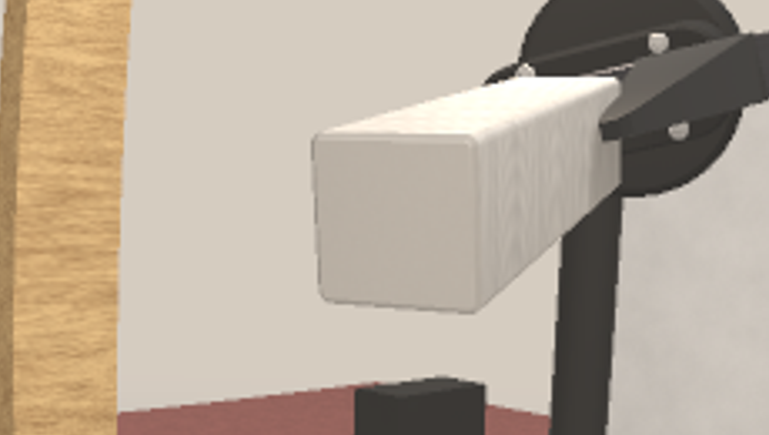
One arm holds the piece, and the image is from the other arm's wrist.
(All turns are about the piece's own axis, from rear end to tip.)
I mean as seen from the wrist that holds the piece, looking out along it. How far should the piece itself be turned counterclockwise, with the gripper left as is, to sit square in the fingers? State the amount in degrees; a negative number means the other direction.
-13.6

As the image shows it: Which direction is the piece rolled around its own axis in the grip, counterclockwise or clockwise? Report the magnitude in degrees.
clockwise, 13.6 deg
